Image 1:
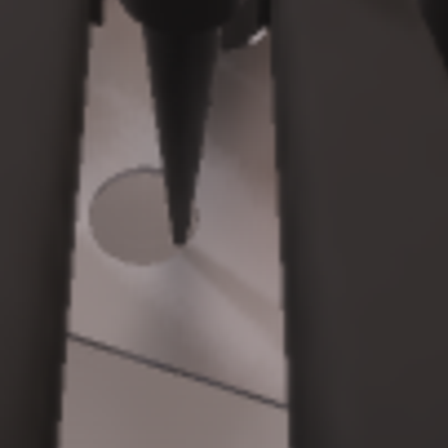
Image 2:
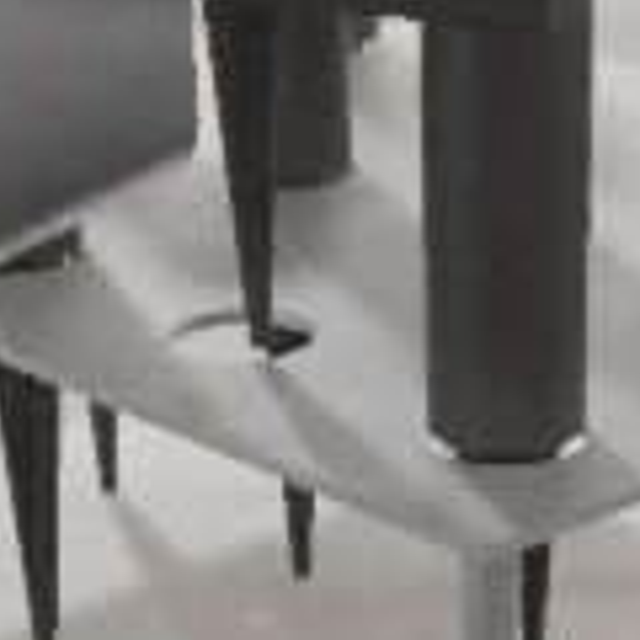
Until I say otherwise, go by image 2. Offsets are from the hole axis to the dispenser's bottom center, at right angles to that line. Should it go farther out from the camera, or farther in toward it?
Farther out from the camera, 6.1 mm.

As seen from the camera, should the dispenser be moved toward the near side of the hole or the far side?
far

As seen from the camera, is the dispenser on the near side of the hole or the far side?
near

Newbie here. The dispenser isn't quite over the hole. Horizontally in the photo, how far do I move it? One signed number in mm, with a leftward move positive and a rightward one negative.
+1.6 mm

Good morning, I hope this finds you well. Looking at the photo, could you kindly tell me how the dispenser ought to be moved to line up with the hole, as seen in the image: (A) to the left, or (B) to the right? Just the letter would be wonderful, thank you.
A
